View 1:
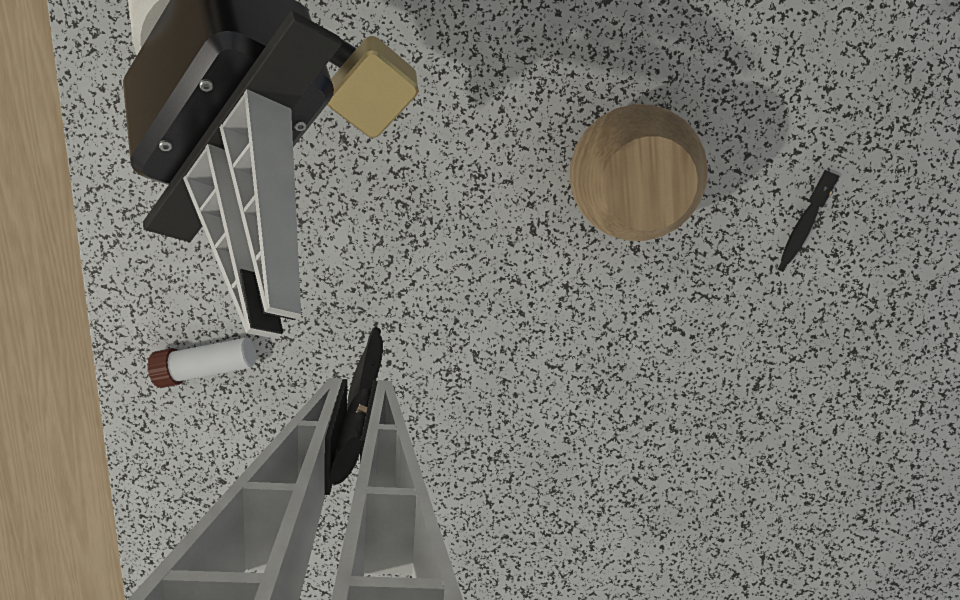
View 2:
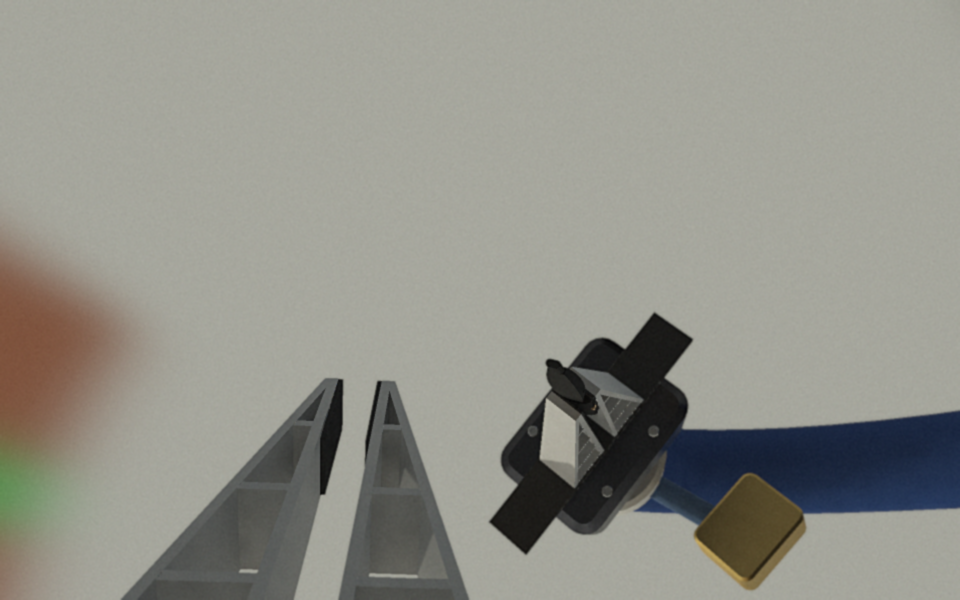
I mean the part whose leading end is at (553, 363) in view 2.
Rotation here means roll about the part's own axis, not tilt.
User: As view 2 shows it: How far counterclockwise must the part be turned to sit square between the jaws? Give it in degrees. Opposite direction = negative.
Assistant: -23
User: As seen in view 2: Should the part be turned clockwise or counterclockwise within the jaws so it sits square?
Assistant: Clockwise
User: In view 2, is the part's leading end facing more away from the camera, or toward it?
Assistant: Toward
